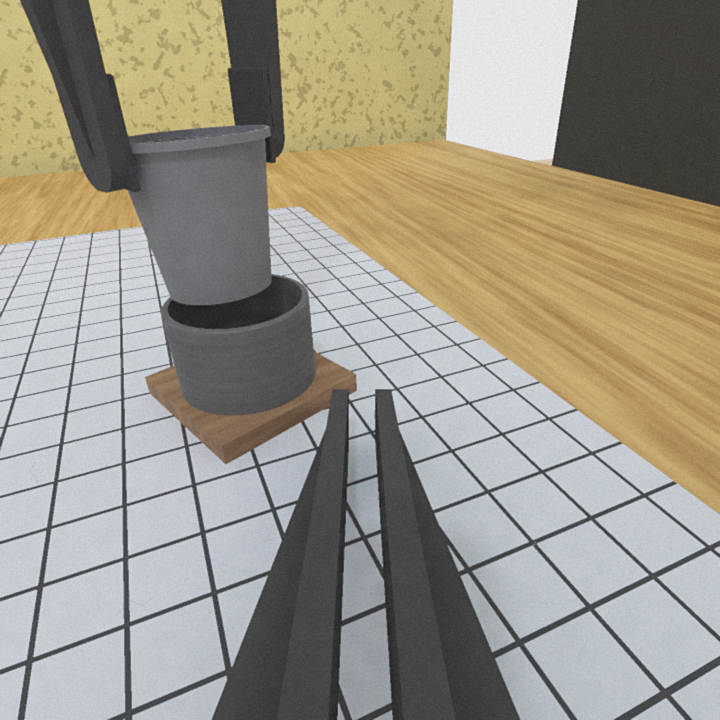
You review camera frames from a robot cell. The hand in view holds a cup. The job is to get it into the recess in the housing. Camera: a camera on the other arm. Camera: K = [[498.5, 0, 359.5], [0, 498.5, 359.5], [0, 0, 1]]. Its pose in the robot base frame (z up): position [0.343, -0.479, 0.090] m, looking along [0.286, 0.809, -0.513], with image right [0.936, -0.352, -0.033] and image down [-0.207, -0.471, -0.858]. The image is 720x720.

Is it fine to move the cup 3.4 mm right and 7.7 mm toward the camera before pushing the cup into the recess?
No. Tilt the cup's top 2.2° toward the camera, pivoting on its leading end. Then make that move, and push it straight in.
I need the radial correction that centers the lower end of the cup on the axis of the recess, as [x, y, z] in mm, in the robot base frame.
[2.9, -7.9, 0.0]
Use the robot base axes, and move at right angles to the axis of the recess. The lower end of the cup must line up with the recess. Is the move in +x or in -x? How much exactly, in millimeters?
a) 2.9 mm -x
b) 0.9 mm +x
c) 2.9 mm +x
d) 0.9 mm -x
c
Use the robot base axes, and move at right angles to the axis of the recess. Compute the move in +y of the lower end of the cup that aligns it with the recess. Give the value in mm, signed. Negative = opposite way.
-7.9
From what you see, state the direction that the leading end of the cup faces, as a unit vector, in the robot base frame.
[0.02, -0.04, -1.00]
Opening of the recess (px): [236, 298]
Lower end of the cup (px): [221, 285]
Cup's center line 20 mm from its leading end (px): [206, 217]
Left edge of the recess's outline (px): [167, 308]
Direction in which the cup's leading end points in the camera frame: [0.07, 0.87, 0.49]
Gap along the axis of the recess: 1.7 mm
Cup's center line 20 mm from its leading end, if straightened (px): [208, 217]
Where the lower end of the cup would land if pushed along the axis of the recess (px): [222, 290]
